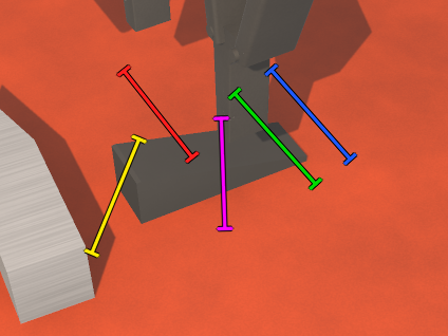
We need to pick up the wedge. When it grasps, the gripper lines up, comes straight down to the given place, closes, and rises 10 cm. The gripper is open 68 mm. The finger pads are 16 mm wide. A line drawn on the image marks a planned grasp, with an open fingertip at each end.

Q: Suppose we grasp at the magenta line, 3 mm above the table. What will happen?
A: It's held firmly, and lifts cleanly.
